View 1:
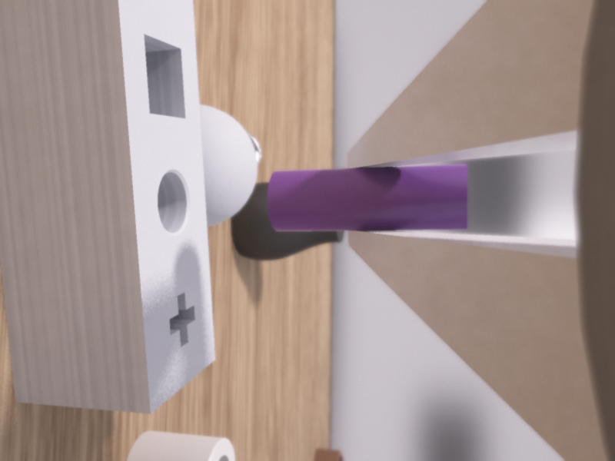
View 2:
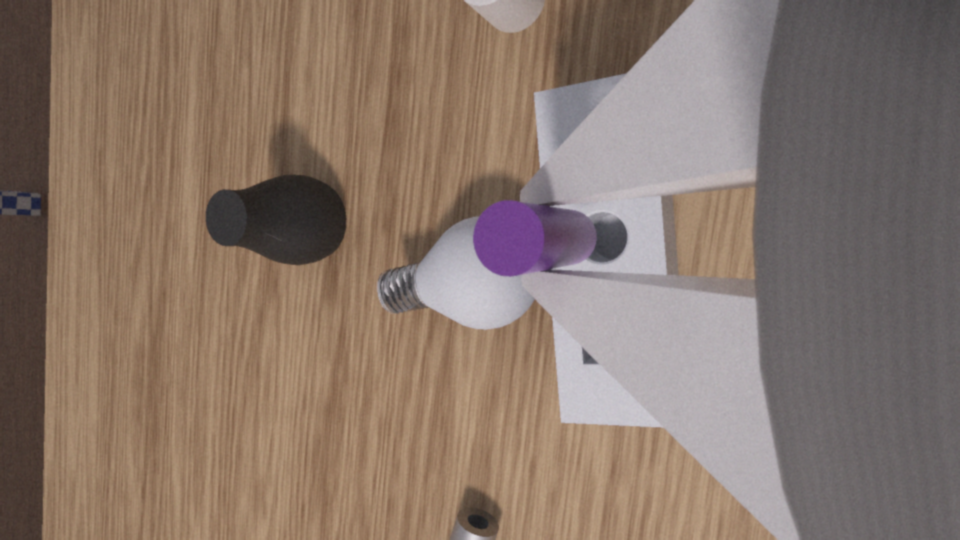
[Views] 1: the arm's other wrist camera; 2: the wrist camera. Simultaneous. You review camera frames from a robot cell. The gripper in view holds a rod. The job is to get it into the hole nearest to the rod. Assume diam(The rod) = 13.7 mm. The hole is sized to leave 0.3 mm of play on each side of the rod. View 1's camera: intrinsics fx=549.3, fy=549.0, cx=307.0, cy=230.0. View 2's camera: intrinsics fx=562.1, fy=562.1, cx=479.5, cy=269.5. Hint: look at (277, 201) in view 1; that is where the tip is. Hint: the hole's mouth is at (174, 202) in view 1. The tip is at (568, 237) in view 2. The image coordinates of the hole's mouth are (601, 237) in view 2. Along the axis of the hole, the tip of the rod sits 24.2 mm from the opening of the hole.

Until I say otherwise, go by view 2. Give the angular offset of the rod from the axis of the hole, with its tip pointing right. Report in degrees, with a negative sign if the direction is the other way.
0
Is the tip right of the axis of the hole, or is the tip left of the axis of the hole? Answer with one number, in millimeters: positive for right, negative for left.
-2.9
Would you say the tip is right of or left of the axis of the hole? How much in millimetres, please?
left, 2.9 mm
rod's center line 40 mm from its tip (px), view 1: (460, 197)
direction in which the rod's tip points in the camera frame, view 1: [-0.97, 0.01, 0.26]
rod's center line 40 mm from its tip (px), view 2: (510, 238)
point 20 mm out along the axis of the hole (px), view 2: (584, 237)
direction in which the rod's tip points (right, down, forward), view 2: [0.41, -0.06, 0.91]
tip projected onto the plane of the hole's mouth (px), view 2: (591, 236)
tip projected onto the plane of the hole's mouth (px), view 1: (180, 203)
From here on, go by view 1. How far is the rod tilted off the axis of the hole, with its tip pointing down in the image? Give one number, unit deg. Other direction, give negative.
0
